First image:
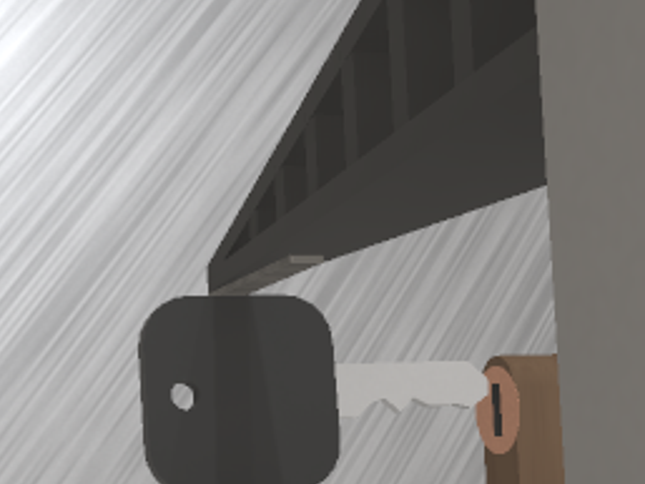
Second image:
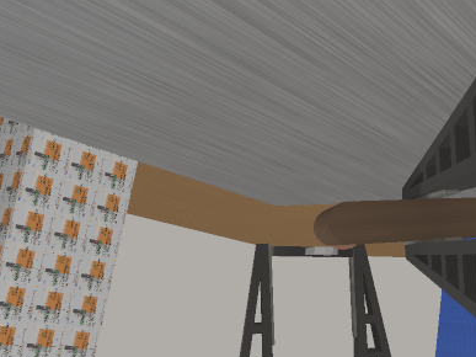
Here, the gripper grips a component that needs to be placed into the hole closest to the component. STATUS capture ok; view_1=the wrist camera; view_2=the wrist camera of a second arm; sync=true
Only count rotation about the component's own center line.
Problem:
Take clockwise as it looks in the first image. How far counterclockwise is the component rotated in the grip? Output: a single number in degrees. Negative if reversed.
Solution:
4
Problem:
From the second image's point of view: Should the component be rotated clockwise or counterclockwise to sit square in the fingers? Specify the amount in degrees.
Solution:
counterclockwise, 4°
